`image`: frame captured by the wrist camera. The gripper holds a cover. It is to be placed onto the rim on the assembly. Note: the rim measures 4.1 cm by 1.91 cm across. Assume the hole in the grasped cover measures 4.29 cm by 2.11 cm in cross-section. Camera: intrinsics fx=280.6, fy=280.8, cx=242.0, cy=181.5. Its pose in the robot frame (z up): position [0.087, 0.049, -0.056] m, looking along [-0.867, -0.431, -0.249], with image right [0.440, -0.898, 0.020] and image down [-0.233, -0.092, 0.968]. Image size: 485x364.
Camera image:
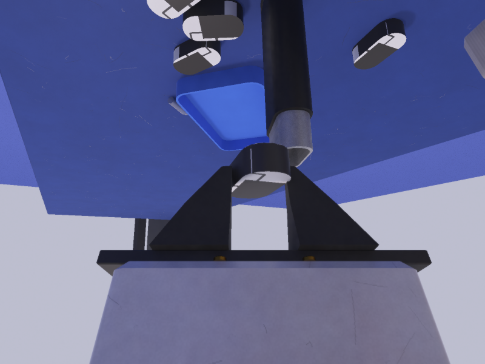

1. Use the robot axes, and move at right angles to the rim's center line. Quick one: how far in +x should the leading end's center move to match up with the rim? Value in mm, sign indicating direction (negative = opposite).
-3
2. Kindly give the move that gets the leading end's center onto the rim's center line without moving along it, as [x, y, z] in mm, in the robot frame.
[-3.3, -25.5, 0.0]
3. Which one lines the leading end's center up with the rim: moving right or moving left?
Right
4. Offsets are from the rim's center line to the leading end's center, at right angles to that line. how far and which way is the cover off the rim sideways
20 mm left
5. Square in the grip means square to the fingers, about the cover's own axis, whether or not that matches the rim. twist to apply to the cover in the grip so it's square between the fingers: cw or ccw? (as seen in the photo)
ccw
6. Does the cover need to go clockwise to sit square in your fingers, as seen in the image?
No
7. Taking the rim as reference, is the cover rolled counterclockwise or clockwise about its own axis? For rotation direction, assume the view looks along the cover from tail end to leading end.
Clockwise
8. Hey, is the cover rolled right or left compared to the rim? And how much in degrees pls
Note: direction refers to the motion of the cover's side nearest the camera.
14 deg right
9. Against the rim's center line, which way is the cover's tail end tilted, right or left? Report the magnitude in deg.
1 deg right
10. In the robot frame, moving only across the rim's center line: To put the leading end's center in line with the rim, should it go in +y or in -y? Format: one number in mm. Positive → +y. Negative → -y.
-26
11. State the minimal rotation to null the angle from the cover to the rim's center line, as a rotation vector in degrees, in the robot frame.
[2, -4, 0]
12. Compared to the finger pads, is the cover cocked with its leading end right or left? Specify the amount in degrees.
1 deg left
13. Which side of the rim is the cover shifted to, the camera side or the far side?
The camera side, 17 mm.
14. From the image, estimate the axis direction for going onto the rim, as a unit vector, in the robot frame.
[0.00, 0.00, -1.00]
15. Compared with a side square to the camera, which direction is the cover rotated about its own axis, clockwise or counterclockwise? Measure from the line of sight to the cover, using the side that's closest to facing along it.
Clockwise
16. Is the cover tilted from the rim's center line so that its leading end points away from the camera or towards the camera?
Away
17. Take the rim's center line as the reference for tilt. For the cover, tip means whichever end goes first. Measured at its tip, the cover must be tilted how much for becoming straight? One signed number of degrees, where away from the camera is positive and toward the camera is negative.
-4°
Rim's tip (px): (290, 158)
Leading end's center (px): (255, 161)
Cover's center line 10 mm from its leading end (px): (256, 178)
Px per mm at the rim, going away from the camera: 0.5
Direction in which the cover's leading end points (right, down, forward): [-0.02, -0.95, 0.32]
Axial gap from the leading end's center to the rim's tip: 6 mm
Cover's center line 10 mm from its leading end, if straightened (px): (256, 179)
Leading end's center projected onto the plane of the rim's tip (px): (255, 151)
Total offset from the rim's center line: 26 mm
